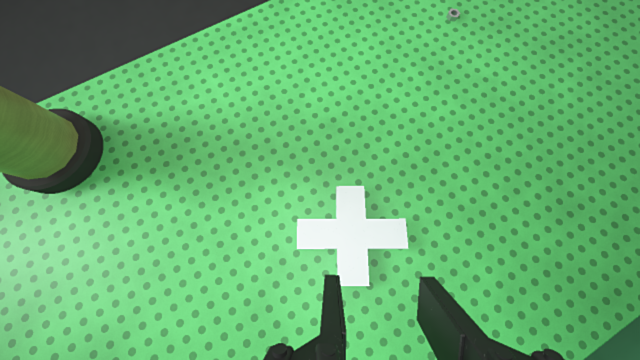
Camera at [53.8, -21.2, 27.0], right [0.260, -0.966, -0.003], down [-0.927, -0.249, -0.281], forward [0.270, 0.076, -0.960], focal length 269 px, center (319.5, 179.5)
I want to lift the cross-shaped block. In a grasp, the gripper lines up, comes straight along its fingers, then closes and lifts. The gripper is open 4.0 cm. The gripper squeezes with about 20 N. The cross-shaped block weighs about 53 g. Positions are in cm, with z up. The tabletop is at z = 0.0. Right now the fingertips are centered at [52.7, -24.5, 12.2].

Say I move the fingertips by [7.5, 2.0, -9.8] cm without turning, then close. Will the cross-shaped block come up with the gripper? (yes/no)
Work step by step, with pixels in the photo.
Open fingertips: [330, 193] and [373, 194]
Their height above the table: 2.4 cm
Way in: clear.
Between the pads: nothing. They close 0.6 cm short of it.
Answer: no
